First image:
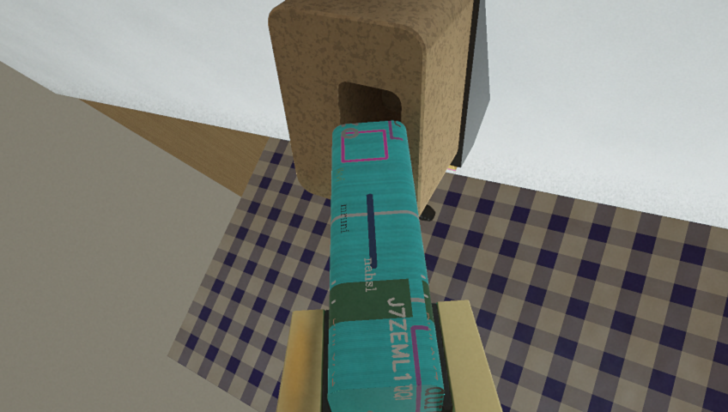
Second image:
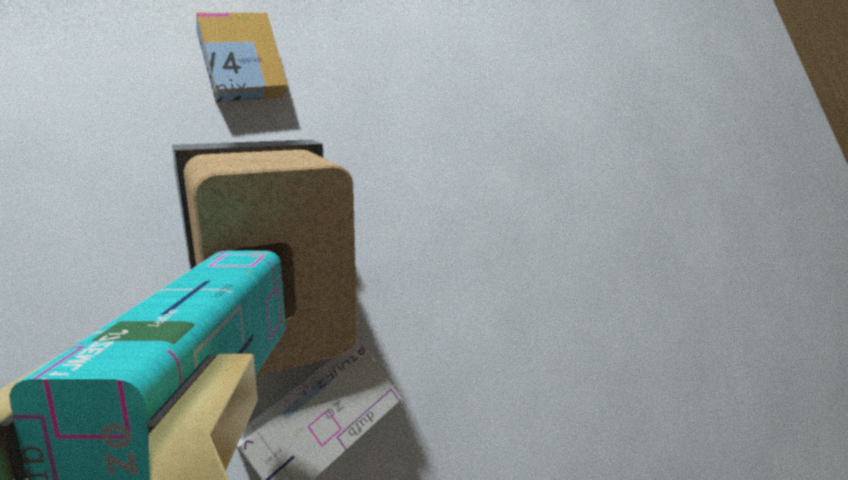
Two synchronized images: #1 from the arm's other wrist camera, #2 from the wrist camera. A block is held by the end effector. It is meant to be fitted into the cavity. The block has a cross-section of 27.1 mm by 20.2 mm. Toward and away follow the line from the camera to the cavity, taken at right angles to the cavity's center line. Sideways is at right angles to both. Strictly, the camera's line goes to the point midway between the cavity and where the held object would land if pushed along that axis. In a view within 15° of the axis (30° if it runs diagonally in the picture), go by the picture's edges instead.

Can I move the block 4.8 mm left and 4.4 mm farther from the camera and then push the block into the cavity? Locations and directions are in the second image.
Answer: No. That move goes the wrong way. Swing the block's rear end 25° right and 14° farther from the camera, pivoting on its tip. Move the block 4.8 mm right and 4.4 mm farther from the camera. Then push it straight in.
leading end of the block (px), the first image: [371, 160]
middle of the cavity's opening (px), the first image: [369, 126]
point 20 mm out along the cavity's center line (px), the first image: [337, 165]
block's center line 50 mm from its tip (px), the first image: [381, 315]
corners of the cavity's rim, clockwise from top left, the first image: [335, 79], [401, 93], [401, 171], [343, 155]
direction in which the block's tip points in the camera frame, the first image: [-0.03, -0.74, 0.67]
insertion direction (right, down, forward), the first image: [0.45, -0.63, 0.63]
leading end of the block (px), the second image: [249, 295]
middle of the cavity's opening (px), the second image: [262, 285]
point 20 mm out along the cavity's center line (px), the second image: [276, 310]
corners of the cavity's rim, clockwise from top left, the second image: [223, 250], [292, 240], [297, 317], [233, 331]
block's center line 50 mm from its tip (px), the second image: [160, 385]
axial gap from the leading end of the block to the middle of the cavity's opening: 11.4 mm
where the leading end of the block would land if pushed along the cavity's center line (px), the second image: [242, 281]
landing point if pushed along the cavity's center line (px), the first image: [387, 138]
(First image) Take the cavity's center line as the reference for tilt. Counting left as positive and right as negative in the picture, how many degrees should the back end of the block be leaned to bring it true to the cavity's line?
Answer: 26°
